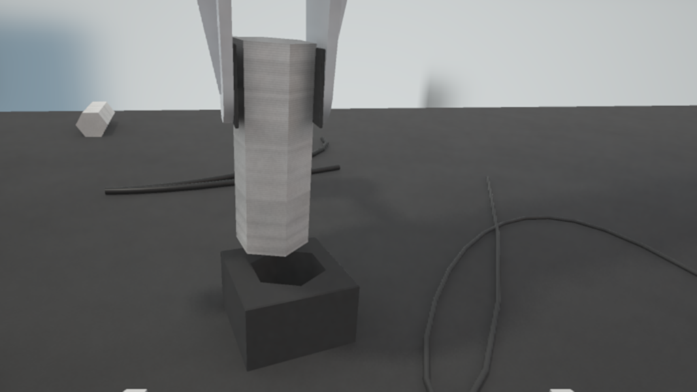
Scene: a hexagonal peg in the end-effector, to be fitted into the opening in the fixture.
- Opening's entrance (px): [288, 266]
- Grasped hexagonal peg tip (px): [272, 239]
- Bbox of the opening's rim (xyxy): [251, 250, 324, 285]
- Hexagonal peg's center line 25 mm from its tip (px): [272, 172]
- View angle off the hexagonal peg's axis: 61 degrees
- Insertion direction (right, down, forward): [-0.06, 0.94, 0.34]
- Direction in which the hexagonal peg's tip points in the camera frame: [-0.08, 0.92, 0.39]

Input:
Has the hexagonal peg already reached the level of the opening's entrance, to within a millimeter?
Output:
No
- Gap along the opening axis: 7.0 mm

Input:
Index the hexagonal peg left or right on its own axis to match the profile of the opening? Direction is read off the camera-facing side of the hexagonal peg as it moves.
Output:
Left

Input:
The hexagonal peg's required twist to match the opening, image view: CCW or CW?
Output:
CW

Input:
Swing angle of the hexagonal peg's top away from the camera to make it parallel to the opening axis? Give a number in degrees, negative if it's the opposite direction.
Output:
3

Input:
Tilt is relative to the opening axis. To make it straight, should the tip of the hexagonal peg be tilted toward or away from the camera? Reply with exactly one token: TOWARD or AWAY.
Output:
TOWARD

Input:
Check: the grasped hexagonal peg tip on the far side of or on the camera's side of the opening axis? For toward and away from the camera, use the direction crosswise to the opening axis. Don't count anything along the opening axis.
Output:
Far side

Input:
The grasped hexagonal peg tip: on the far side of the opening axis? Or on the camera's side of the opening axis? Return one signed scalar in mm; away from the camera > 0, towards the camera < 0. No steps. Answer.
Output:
7.3
